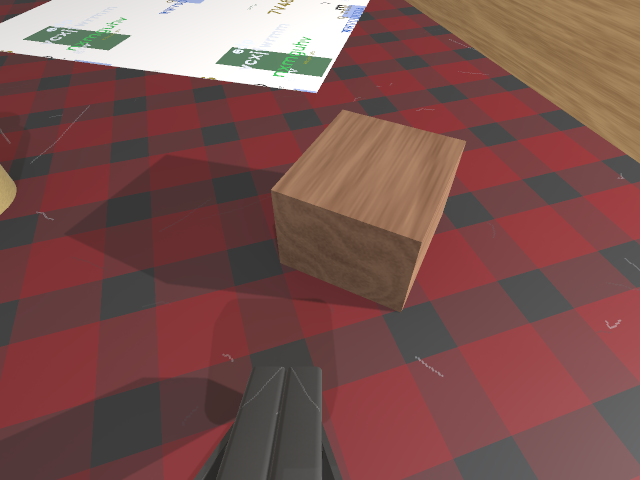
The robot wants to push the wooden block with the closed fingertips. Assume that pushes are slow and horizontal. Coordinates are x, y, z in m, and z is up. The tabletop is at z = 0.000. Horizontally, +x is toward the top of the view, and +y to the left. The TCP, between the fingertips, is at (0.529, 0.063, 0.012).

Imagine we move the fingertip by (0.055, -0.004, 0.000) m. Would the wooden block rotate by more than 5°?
Yes
